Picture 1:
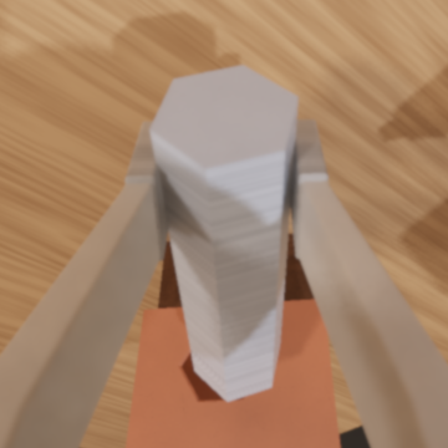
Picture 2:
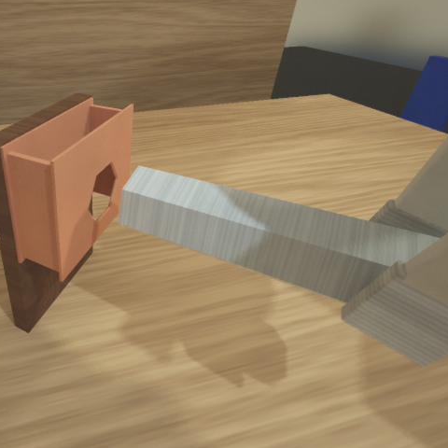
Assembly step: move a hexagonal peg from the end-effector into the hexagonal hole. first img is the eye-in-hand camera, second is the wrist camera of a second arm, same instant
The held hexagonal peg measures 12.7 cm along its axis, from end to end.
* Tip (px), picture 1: [238, 357]
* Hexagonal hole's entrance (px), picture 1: [221, 362]
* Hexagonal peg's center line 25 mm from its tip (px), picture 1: [236, 327]
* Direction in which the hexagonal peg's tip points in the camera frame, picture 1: [-0.01, 0.67, 0.74]
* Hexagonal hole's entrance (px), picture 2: [104, 193]
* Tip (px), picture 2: [134, 198]
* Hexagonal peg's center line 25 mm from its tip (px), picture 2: [183, 212]
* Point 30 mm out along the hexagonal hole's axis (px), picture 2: [155, 207]
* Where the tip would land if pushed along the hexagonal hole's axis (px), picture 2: [96, 187]
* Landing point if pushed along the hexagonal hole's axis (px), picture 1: [243, 382]
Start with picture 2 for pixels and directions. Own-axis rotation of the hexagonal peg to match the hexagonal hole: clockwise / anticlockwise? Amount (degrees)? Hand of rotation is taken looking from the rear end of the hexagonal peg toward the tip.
17 degrees clockwise
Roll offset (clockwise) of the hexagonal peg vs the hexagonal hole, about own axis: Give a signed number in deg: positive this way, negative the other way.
-17
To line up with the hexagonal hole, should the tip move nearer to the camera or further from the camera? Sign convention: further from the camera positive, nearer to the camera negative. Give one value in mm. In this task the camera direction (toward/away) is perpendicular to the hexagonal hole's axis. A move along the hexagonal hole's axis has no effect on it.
13
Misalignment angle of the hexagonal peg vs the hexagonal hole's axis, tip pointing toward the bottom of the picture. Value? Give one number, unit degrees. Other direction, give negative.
-1
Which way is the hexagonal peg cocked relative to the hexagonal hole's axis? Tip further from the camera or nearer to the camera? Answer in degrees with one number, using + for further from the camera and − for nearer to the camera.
5
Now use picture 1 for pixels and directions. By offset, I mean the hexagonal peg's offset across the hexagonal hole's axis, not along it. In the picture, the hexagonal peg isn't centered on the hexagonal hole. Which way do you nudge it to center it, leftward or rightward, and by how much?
Leftward, 7 mm
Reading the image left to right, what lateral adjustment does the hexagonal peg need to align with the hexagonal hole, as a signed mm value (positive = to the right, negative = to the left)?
-7 mm
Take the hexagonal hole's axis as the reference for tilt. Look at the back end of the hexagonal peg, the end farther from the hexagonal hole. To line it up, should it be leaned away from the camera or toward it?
Away
